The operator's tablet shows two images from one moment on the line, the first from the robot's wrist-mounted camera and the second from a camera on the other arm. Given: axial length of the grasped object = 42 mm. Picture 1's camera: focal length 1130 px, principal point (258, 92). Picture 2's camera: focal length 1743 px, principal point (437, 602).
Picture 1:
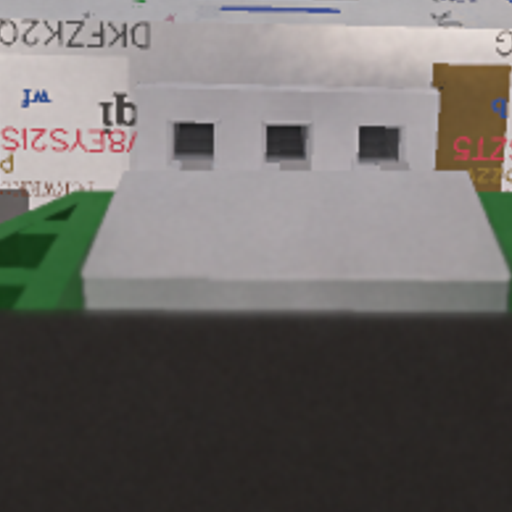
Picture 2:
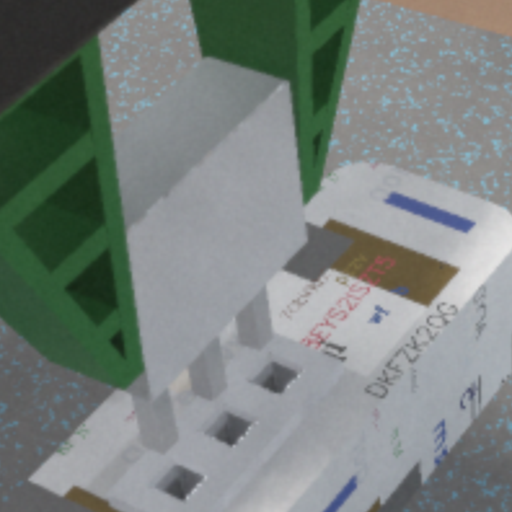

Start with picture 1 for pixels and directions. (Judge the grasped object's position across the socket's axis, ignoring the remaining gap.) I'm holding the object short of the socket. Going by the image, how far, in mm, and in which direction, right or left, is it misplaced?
0.6 mm, right

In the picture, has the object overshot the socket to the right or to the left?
It has overshot to the right.

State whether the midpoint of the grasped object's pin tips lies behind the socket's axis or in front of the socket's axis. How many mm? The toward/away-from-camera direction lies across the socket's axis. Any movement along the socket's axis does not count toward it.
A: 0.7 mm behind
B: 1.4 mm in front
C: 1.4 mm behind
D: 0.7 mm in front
C

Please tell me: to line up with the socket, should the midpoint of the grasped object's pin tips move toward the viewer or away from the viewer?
toward
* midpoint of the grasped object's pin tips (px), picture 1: (294, 174)
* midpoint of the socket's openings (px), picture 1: (286, 145)
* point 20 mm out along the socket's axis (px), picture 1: (292, 201)
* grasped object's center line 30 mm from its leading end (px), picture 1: (294, 283)
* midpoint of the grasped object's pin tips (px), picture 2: (210, 390)
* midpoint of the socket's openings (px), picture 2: (227, 425)
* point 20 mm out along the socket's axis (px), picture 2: (208, 324)
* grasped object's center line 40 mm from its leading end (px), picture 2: (166, 155)
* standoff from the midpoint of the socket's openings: 7.3 mm
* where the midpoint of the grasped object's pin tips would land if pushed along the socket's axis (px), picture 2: (217, 425)
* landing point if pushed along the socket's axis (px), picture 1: (292, 155)

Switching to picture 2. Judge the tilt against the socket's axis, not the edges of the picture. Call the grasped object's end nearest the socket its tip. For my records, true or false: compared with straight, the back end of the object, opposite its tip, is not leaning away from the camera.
False

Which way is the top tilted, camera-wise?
Away from the camera.

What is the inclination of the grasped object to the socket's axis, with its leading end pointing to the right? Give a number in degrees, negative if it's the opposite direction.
-1
